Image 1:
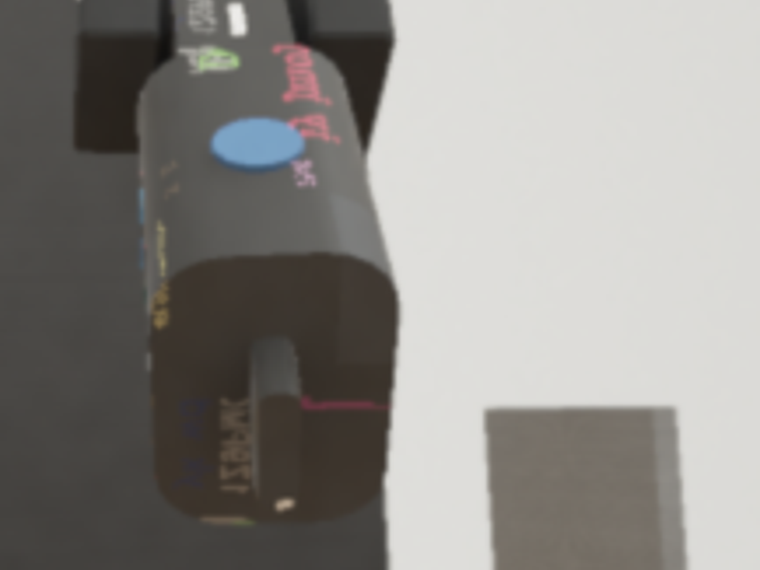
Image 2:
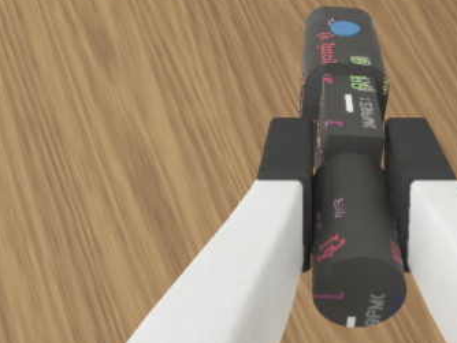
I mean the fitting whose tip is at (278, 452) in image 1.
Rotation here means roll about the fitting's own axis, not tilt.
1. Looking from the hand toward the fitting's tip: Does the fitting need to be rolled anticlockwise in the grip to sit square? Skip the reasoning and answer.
yes
